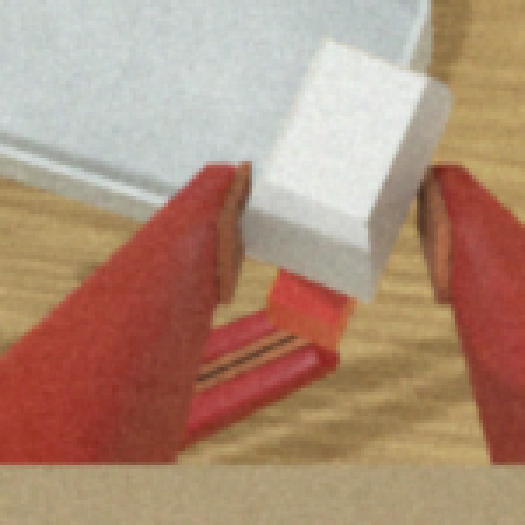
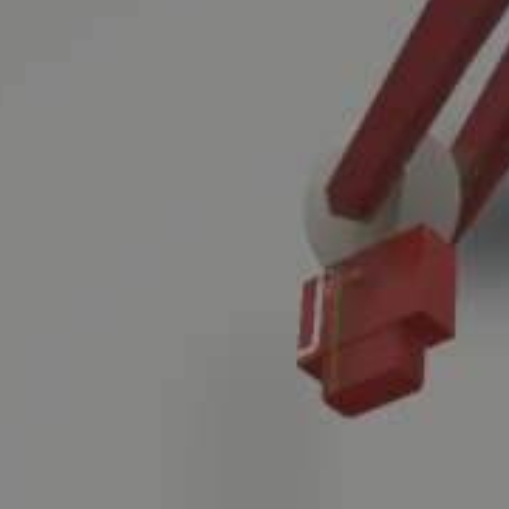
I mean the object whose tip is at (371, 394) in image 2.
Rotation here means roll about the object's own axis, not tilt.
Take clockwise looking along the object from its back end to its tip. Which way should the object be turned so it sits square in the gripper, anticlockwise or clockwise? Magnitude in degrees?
Anticlockwise, 23°
